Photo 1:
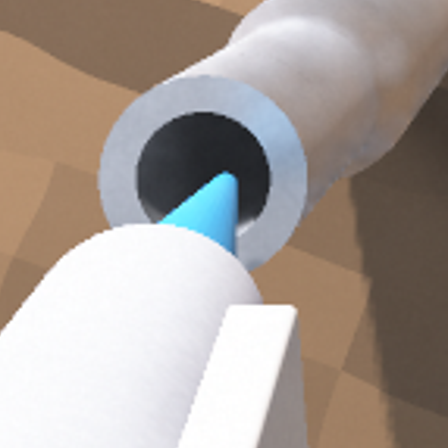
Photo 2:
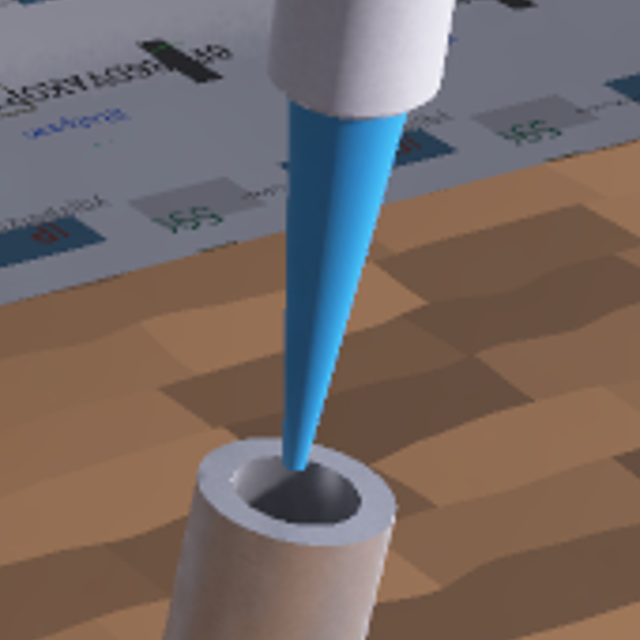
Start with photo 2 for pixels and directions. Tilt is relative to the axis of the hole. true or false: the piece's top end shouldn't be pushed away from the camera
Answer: false

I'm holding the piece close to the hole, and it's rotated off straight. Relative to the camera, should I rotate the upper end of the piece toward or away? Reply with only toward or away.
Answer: away

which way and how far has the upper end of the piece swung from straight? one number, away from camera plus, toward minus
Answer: -6°

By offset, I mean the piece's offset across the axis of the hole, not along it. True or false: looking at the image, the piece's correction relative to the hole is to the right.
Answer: True

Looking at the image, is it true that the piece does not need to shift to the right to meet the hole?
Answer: No

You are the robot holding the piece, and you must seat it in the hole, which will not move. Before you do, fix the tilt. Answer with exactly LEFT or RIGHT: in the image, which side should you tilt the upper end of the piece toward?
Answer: RIGHT

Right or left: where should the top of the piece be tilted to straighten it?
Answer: right

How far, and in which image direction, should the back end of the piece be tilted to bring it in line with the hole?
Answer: 3° to the right

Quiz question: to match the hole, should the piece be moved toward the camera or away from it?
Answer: Away from it

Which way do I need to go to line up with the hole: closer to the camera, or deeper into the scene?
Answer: Deeper into the scene.
